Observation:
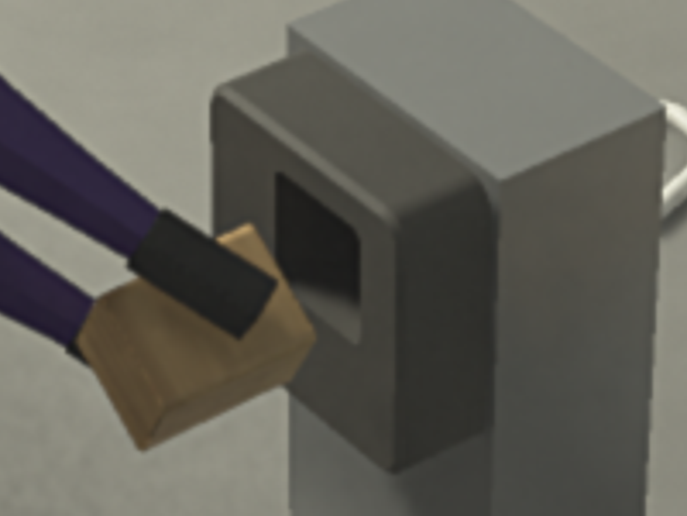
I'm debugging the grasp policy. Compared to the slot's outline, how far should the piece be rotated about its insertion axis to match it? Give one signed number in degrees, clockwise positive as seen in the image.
-33°
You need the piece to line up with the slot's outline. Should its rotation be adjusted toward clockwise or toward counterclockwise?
It should be adjusted toward counterclockwise.
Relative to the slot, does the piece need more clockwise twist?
No.
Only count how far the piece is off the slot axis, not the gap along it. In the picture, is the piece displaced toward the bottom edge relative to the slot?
Yes
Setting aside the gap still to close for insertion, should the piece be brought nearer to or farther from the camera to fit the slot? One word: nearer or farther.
farther
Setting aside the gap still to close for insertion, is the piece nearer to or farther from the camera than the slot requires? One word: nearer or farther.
nearer
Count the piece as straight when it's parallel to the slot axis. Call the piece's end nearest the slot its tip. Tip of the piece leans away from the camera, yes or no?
No
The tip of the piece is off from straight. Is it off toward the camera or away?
toward
